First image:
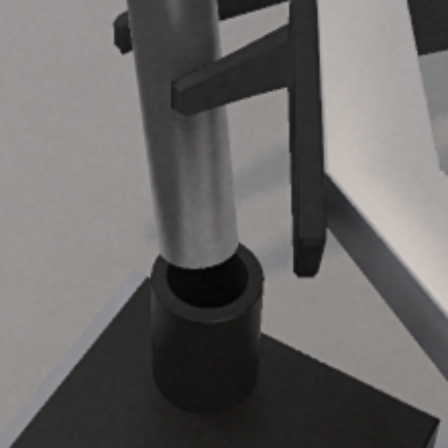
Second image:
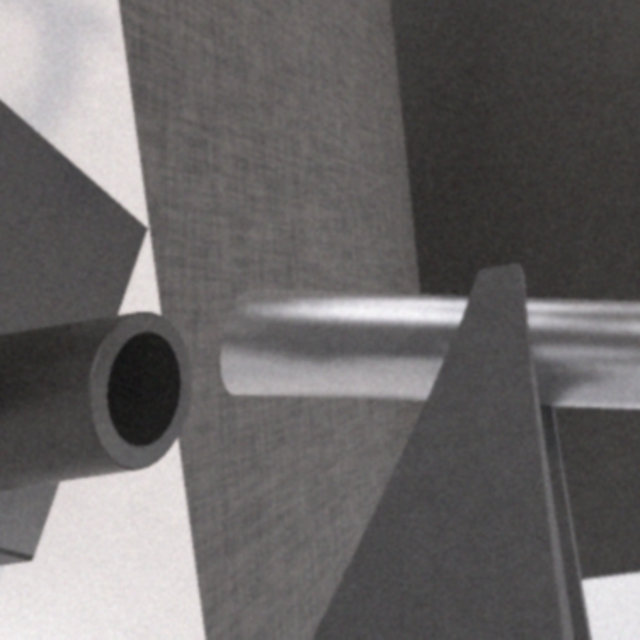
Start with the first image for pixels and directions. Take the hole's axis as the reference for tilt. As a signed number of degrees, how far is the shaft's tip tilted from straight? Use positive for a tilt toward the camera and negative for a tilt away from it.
+10.9°
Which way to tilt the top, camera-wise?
Toward the camera.
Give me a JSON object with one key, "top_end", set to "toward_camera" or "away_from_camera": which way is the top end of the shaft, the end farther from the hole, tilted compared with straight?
{"top_end": "away_from_camera"}
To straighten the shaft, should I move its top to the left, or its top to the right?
Top to the right
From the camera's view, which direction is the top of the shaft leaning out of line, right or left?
Left
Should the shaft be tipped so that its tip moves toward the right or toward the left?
Its tip should move toward the left.
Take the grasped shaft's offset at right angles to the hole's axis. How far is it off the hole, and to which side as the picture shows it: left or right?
2.5 mm to the left
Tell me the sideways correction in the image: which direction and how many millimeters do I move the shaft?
Right, 2.5 mm
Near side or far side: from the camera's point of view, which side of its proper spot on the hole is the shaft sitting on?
Near side
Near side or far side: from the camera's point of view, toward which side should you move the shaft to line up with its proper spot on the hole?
Far side
